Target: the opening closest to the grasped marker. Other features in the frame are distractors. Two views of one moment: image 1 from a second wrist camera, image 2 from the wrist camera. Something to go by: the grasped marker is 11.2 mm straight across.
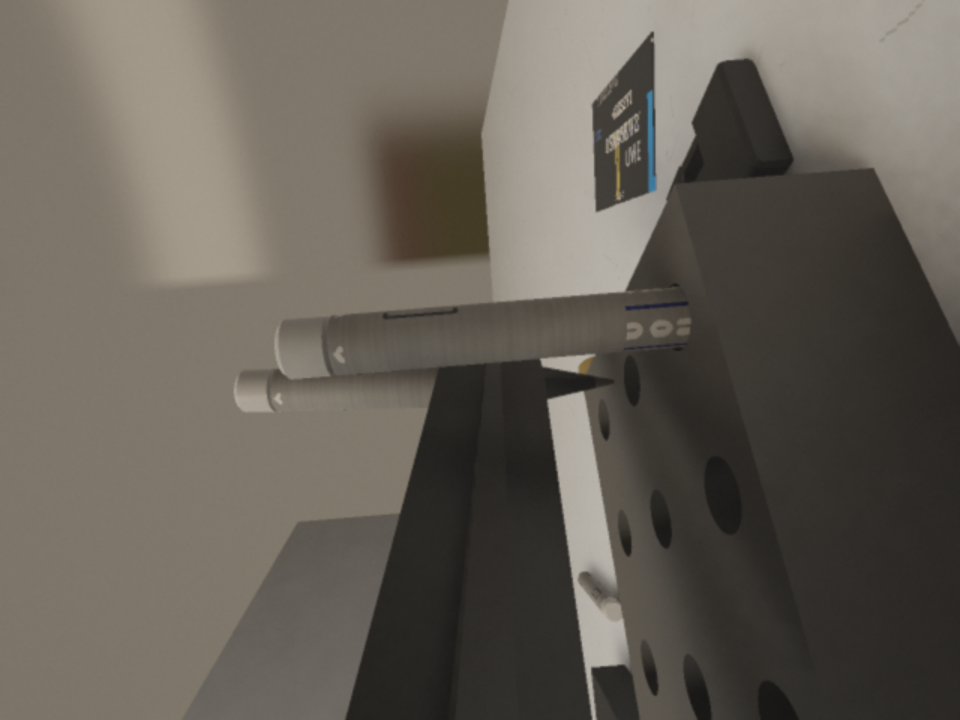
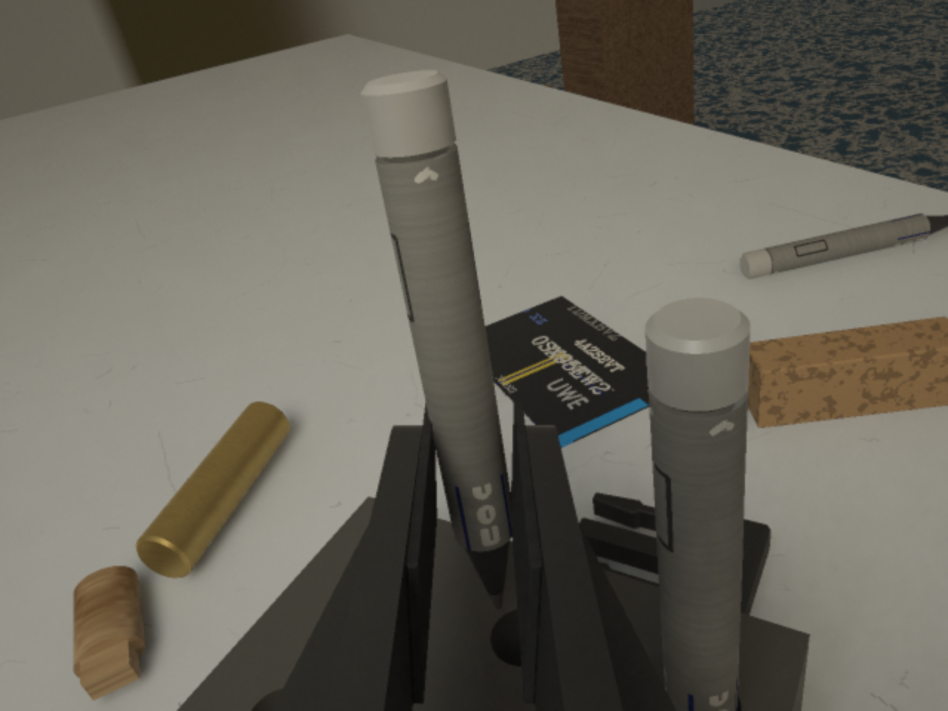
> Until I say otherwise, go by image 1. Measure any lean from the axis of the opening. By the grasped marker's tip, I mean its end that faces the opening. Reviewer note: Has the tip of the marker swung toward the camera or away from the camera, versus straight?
The tip has swung 2° toward the camera.
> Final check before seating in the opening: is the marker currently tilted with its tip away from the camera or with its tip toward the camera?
It is tilted with its tip 2° toward the camera.
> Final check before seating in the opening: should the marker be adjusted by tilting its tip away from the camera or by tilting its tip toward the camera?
It should be adjusted by tilting its tip 2° away from the camera.
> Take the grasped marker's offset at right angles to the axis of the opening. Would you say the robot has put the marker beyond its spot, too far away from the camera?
Yes
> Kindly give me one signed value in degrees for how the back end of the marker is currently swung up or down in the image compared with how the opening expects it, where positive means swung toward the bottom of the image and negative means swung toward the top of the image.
-3°
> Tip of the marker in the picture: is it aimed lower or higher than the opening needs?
lower
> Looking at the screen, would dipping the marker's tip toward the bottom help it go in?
No
